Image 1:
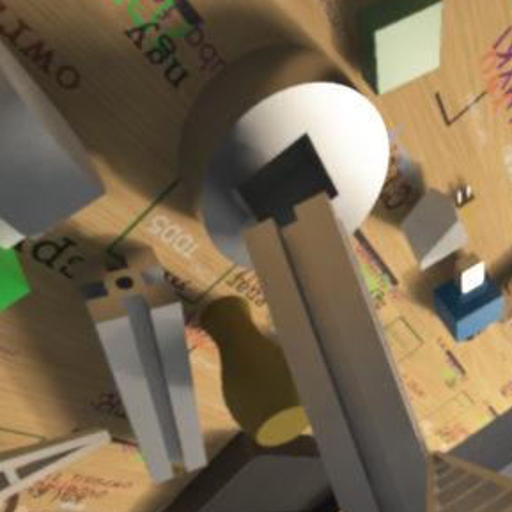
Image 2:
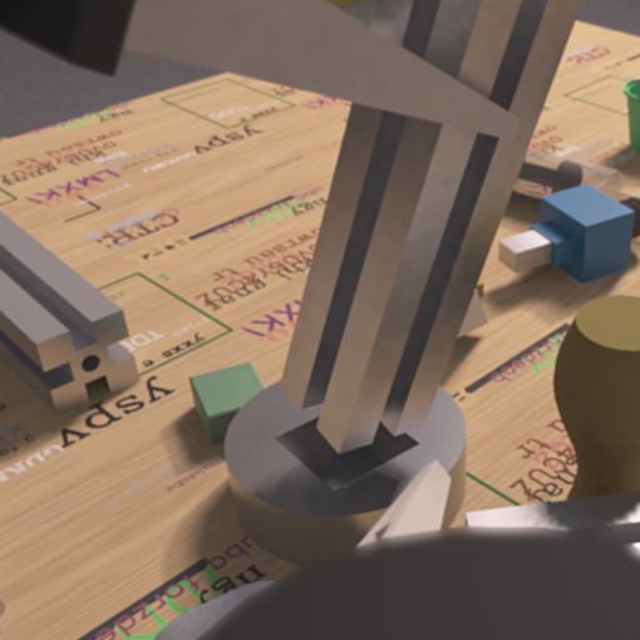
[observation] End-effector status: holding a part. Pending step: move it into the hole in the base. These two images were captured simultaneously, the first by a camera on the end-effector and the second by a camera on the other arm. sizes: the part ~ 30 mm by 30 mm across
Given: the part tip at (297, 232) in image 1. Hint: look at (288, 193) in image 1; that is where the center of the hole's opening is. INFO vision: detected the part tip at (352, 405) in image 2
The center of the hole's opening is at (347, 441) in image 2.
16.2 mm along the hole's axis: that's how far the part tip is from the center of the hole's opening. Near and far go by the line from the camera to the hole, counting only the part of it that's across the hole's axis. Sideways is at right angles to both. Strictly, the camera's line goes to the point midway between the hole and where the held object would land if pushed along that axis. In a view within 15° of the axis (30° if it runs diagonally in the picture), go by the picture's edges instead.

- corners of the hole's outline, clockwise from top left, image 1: (231, 191), (306, 131), (339, 194), (273, 245)
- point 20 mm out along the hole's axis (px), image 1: (314, 231)
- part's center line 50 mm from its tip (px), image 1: (346, 366)
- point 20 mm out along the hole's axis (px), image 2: (341, 386)
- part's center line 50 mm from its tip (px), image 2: (398, 260)
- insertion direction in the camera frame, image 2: [-0.01, 0.82, 0.58]
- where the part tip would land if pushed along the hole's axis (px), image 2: (356, 449)
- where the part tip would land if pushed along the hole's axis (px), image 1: (277, 201)
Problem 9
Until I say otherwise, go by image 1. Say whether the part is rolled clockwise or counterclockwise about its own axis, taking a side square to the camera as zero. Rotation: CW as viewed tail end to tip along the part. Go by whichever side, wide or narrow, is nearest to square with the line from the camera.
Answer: counterclockwise
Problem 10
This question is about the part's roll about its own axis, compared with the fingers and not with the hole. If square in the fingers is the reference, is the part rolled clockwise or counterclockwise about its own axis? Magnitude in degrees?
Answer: clockwise, 3°
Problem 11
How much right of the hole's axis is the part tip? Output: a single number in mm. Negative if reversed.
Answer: -4.9
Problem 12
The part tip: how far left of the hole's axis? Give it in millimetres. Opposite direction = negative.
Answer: 4.9
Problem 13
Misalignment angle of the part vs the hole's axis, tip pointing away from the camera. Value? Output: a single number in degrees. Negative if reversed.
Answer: -13
